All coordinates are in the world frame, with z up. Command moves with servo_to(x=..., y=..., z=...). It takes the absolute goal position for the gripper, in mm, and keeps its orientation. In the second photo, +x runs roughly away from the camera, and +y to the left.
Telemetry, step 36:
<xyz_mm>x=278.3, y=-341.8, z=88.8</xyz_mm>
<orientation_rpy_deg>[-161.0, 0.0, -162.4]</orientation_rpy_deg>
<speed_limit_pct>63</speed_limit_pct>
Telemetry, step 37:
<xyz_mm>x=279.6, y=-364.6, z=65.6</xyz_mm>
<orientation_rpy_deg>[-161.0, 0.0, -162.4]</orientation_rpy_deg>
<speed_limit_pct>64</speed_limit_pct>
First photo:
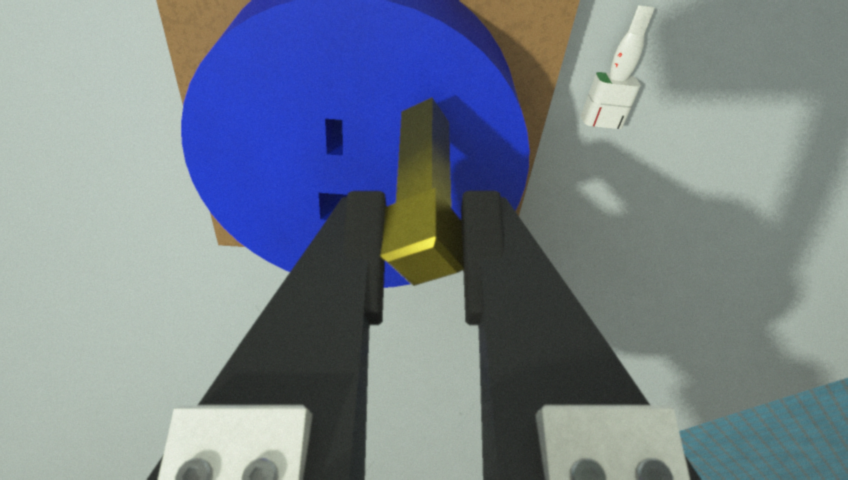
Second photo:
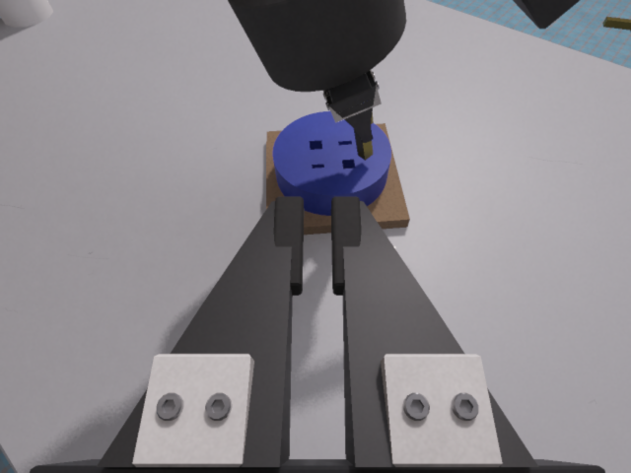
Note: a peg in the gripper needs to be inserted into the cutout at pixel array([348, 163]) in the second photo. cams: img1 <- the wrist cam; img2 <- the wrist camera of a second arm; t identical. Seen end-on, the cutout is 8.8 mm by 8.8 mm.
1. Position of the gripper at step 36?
x=278.3, y=-341.8, z=88.8

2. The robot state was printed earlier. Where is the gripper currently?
x=279.6, y=-364.6, z=65.6

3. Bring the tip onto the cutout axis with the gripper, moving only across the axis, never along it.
servo_to(x=276.6, y=-353.3, z=65.6)
